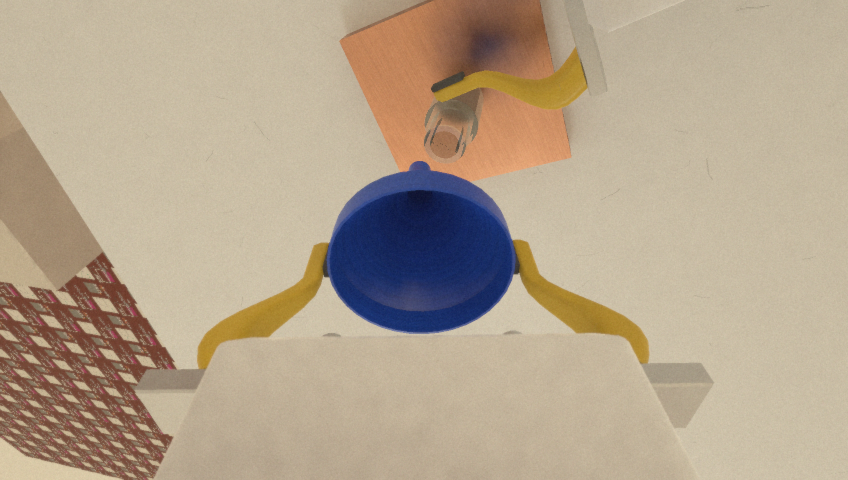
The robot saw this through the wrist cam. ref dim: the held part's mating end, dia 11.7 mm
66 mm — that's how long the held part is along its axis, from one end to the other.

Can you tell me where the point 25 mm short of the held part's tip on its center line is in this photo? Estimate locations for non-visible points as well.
(420, 200)

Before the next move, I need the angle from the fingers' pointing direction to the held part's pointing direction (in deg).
0

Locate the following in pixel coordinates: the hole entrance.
(444, 145)

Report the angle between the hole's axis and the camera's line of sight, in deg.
28

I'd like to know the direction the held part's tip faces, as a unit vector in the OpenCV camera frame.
[0.00, -0.59, 0.81]

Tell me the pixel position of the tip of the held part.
(419, 170)

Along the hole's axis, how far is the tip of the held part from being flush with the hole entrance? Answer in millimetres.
11.2 mm

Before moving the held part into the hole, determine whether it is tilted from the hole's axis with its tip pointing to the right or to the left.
Left

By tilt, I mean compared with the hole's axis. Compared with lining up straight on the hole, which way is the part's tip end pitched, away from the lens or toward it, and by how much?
Away from the lens, 7°

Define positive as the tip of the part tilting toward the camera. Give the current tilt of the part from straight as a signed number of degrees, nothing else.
-7

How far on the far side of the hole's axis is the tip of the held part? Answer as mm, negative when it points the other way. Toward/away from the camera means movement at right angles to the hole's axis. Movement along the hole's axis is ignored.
9.4

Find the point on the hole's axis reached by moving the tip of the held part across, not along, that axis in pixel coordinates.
(440, 157)

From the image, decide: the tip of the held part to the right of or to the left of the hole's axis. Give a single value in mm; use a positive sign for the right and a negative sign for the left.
-6.2

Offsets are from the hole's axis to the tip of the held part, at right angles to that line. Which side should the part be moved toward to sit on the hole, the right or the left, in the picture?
right

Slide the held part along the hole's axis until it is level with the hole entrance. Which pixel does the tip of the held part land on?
(424, 158)
